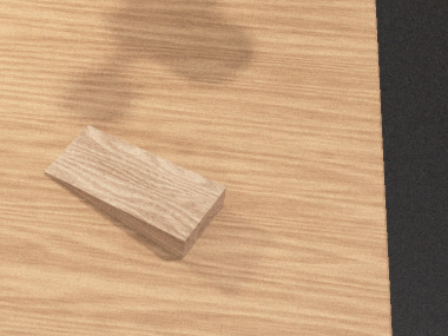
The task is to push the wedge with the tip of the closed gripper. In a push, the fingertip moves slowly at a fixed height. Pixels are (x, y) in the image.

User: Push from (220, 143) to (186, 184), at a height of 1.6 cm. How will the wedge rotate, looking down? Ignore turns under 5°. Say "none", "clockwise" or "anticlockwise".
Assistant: clockwise
